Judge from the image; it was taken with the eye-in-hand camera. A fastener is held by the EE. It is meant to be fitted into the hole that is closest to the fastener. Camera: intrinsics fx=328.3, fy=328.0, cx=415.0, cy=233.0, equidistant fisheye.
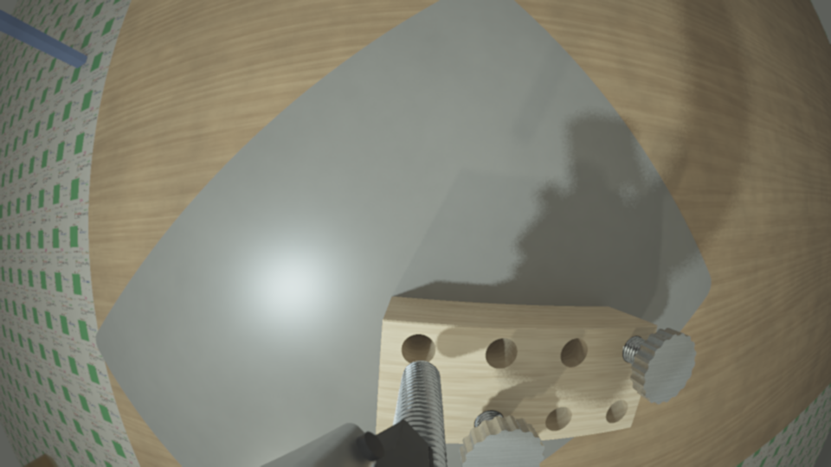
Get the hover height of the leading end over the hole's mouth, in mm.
28.7 mm

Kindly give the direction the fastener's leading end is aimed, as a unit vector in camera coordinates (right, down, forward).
[0.04, -0.02, 1.00]

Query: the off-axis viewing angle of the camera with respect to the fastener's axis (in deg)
26°

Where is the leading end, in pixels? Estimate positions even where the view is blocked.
[421, 376]

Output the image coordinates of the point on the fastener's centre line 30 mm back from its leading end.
[419, 416]

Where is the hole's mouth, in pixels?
[418, 349]

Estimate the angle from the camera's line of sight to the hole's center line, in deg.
20°

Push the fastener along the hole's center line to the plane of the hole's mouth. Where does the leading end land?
[420, 352]

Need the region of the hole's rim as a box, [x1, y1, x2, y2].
[401, 333, 435, 365]

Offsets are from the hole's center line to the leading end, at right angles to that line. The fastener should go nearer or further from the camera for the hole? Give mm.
Nearer, 1.4 mm.

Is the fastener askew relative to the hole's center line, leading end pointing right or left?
Right

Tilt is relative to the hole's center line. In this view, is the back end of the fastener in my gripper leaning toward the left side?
Yes

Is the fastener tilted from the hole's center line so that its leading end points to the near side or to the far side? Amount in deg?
Near side, 1°

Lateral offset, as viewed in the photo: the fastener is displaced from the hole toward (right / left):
Right

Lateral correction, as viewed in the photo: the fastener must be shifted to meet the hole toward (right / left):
Left

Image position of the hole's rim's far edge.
[418, 365]

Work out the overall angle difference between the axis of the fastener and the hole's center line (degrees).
2°
